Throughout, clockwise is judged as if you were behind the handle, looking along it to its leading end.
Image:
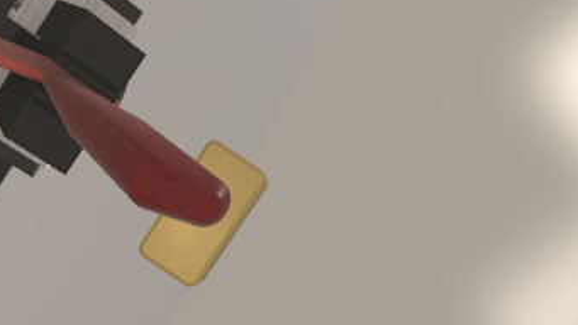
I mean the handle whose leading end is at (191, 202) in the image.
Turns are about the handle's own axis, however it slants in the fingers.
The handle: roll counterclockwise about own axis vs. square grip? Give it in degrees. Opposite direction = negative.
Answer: -13
